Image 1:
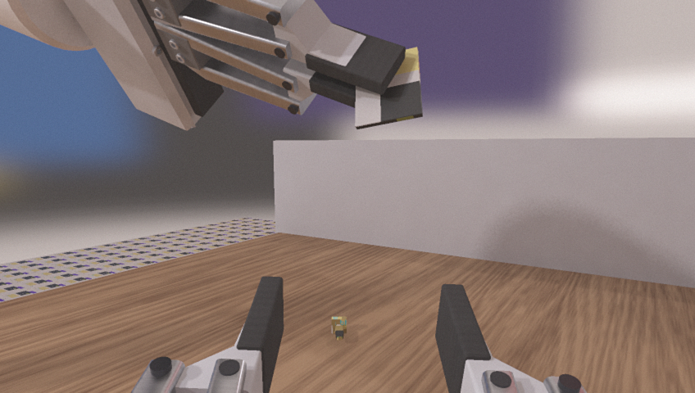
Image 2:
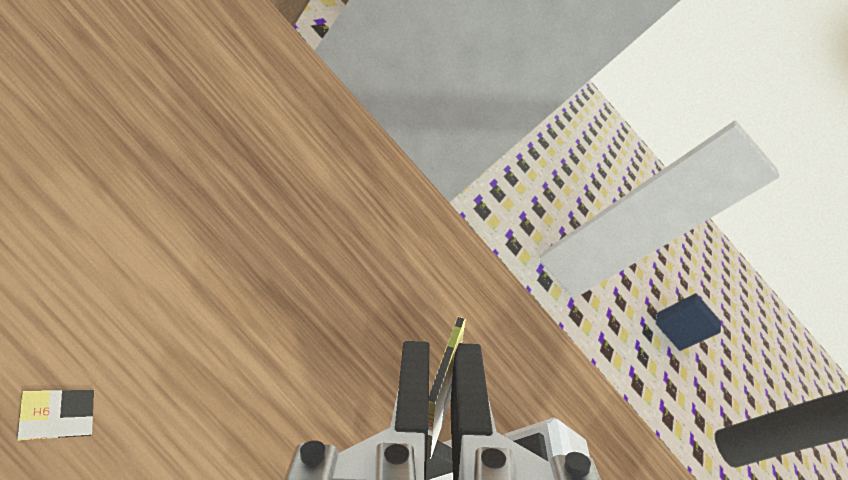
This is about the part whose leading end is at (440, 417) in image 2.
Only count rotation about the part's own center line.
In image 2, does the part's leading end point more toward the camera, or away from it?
away
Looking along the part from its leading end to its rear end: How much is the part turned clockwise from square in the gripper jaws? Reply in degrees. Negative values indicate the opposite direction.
-17
